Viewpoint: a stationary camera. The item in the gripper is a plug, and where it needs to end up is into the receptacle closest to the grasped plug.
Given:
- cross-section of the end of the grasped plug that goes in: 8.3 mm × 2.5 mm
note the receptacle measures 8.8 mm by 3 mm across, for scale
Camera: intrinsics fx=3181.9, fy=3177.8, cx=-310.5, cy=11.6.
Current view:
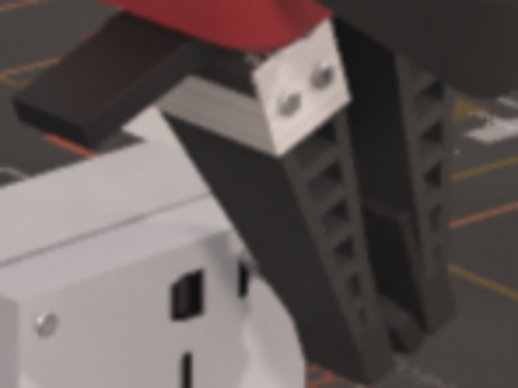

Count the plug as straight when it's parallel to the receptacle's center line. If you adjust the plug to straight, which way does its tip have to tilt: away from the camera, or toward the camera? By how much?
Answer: Away from the camera, 4 degrees

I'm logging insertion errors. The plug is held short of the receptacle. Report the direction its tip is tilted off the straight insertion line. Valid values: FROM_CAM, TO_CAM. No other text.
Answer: TO_CAM

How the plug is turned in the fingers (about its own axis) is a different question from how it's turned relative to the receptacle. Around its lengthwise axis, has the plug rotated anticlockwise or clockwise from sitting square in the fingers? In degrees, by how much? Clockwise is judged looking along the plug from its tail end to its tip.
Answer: Unclear from this view: somewhere between 11° anticlockwise and 39° anticlockwise. A closer look or another angle would help.

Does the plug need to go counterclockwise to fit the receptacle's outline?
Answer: No

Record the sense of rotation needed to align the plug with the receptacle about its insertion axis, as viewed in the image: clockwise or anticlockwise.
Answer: clockwise

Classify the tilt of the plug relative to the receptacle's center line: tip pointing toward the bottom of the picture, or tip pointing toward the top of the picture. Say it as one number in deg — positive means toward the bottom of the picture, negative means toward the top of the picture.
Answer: -2

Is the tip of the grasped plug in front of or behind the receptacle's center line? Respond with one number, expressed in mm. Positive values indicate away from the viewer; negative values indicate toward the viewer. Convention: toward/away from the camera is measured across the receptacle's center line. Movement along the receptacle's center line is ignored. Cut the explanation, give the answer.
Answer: -1

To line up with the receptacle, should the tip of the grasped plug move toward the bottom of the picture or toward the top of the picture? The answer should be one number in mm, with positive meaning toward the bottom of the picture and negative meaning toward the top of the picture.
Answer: 3

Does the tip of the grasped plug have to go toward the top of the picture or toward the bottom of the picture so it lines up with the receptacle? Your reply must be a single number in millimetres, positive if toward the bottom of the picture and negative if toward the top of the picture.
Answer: 3

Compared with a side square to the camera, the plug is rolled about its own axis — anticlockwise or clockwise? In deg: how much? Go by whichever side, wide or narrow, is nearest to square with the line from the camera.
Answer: Unclear from this view: probably between 27° clockwise and 1° anticlockwise. A closer look or another angle would help.

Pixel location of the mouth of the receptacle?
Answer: (243, 276)

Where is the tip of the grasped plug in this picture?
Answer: (249, 262)

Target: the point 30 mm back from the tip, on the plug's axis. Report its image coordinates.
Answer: (375, 318)

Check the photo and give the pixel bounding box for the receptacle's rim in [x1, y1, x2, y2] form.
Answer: [237, 254, 249, 299]

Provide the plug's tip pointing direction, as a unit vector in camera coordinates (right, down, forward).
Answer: [-0.61, -0.27, 0.74]

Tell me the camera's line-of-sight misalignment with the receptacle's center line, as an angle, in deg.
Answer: 49°

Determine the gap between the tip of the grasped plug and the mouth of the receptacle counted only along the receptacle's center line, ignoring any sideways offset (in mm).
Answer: 1 mm

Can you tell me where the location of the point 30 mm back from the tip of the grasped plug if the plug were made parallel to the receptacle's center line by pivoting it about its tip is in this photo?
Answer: (371, 309)

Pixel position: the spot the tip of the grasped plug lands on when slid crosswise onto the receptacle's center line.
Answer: (248, 278)

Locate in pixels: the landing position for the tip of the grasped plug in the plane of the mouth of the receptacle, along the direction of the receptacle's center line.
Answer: (244, 260)
